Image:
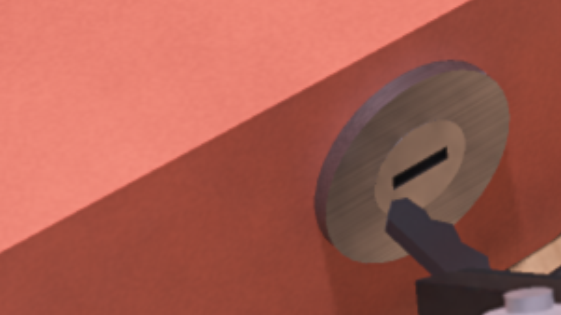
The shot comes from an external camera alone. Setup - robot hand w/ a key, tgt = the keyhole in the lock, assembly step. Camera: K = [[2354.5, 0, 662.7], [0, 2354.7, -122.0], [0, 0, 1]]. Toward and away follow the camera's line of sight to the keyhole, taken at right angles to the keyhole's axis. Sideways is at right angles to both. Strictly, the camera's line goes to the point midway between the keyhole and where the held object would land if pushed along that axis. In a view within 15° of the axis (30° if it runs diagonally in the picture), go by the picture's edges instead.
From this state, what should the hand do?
Turn the key 22.3 degrees counterclockwise, as seen from its back end. Shift the key 5 mm up in the image and 5 mm farther from the camera. Then slide it straight in.
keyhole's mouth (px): (420, 167)
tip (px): (397, 205)
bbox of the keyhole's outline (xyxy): [391, 145, 447, 190]
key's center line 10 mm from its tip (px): (447, 251)
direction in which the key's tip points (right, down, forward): [-0.67, -0.47, 0.58]
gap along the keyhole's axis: 5 mm
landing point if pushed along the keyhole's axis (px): (372, 182)
